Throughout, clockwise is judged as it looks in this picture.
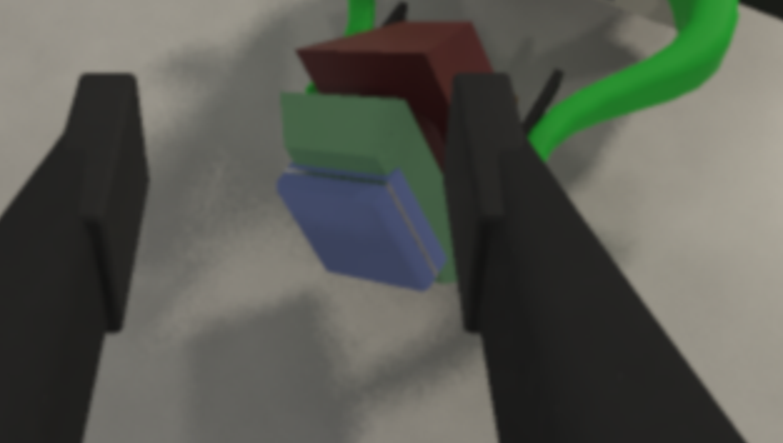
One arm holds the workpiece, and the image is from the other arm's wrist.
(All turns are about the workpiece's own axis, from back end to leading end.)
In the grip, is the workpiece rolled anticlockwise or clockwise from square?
anticlockwise
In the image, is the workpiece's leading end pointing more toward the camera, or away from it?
toward
